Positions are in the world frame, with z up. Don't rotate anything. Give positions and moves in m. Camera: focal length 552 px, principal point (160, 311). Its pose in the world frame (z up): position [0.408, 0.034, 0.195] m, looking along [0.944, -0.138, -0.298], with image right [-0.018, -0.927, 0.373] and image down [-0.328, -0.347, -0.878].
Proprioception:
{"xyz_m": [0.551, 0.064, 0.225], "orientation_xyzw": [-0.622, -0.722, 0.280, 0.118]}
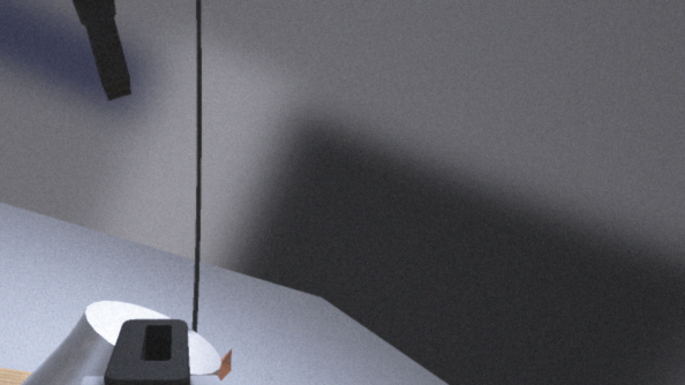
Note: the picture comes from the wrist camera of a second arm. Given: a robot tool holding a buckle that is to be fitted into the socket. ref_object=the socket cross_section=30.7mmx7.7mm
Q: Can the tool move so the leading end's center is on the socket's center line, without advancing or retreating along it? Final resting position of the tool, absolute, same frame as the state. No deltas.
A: [0.553, 0.056, 0.228]
